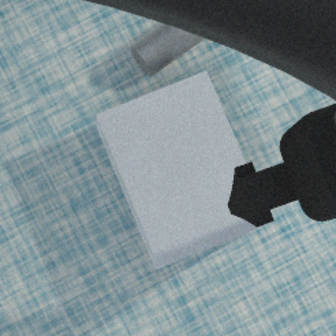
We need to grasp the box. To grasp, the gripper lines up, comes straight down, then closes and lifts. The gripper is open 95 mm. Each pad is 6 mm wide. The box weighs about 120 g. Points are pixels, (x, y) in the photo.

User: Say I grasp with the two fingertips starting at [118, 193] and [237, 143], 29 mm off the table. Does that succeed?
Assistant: Yes.
